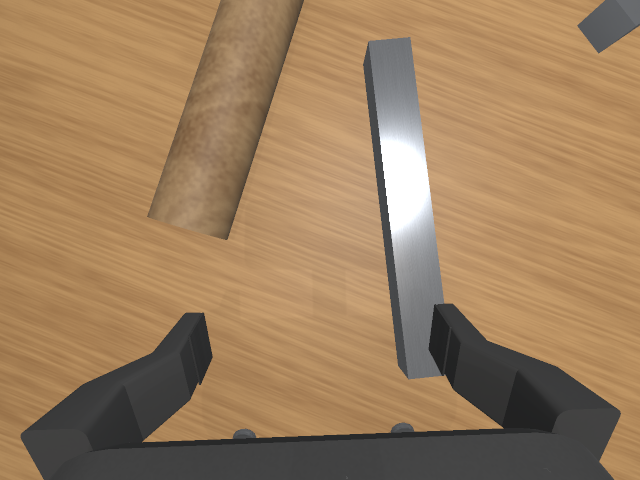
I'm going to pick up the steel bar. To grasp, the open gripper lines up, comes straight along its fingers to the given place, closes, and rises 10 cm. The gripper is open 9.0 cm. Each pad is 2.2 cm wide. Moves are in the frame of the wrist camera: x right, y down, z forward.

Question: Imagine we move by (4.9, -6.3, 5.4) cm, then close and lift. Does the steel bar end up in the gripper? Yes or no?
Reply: Yes
